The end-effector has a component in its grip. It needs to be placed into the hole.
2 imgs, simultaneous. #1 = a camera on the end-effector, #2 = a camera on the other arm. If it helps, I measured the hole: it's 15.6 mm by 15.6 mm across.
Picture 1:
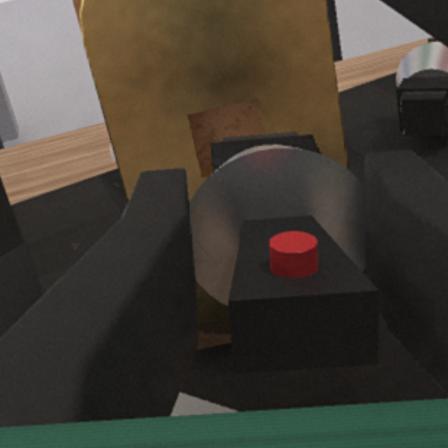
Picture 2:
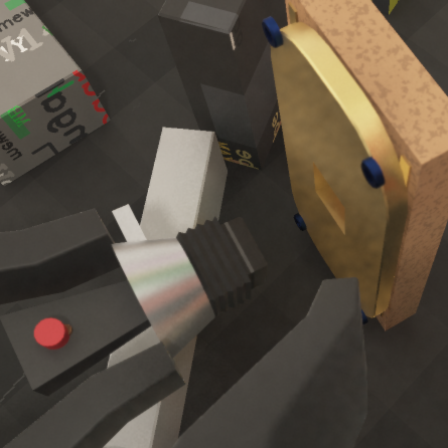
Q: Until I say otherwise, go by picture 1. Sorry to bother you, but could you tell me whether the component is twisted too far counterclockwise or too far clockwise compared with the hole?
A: Clockwise
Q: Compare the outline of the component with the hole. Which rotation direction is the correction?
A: Counterclockwise
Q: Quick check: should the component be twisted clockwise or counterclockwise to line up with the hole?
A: counterclockwise
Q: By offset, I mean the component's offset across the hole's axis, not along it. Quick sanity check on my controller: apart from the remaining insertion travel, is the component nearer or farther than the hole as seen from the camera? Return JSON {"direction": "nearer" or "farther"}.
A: {"direction": "nearer"}
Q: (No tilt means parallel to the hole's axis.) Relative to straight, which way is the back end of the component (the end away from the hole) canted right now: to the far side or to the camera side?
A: Camera side
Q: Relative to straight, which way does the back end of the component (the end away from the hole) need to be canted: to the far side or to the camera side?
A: Far side
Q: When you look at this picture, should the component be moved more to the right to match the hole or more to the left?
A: left
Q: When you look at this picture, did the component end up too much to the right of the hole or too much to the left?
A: right
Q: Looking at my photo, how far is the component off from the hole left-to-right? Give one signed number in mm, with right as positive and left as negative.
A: +4.6 mm
